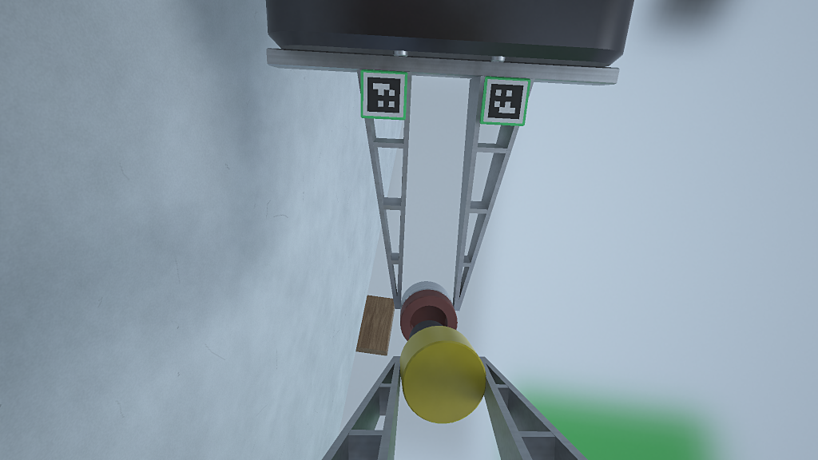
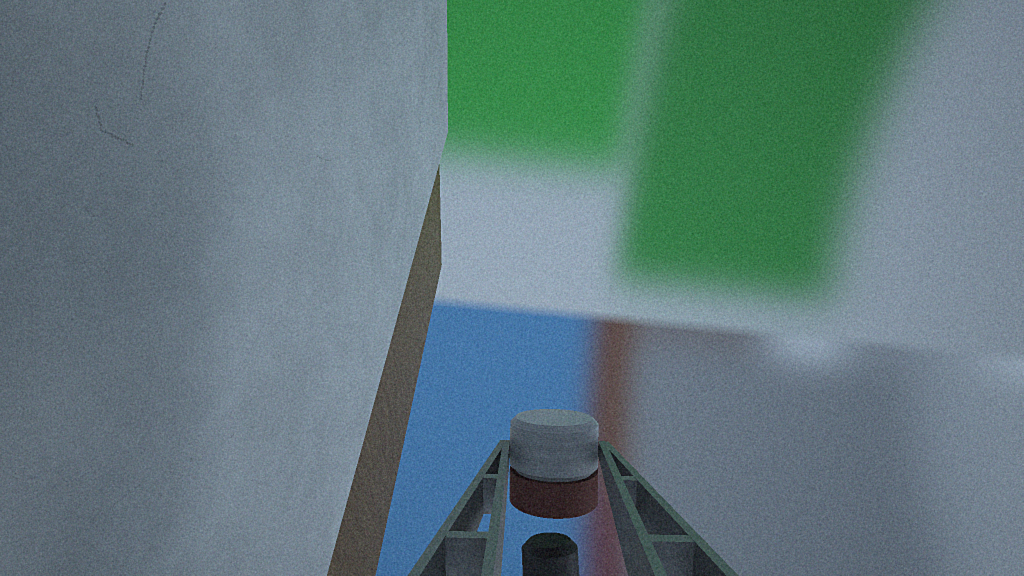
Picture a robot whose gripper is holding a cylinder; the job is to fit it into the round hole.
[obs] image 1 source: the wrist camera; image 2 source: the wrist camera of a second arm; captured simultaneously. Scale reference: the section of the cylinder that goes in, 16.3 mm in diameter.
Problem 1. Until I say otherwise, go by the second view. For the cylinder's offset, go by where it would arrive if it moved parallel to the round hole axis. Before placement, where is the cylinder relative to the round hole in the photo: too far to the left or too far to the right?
It's too far to the left.
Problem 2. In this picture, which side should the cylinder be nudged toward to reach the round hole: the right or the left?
It should be nudged toward the right.
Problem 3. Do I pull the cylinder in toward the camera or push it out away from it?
Pull it in toward the camera, 1.4 mm.
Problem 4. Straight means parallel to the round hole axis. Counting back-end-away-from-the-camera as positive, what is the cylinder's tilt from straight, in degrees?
-6 degrees
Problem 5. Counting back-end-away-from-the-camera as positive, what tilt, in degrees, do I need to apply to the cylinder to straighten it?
6 degrees
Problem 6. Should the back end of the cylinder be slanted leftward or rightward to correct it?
It should be slanted leftward.
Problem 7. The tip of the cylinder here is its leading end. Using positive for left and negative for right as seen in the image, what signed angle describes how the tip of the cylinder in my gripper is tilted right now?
3°
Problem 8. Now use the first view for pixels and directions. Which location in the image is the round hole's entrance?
(428, 323)
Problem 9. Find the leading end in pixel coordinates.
(428, 338)
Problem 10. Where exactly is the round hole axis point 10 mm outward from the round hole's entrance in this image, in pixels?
(430, 333)
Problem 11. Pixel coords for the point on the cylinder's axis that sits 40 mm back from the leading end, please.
(444, 381)
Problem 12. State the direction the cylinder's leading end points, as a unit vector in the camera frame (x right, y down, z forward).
[-0.08, -0.06, 0.99]
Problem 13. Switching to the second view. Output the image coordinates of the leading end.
(549, 539)
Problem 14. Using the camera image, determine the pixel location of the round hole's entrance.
(553, 500)
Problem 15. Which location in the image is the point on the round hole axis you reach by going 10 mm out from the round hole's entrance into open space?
(553, 535)
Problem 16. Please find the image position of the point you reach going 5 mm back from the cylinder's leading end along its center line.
(550, 558)
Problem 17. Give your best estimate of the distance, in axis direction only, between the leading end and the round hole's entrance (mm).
11.9 mm
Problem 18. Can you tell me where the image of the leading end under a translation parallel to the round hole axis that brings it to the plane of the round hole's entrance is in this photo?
(549, 498)
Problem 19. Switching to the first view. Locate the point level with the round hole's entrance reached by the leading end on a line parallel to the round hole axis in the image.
(426, 326)
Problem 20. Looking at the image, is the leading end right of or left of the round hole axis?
Left
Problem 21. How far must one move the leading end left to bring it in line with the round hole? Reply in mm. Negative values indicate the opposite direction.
-1.3
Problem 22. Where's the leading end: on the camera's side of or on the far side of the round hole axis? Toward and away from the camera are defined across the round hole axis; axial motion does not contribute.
Far side
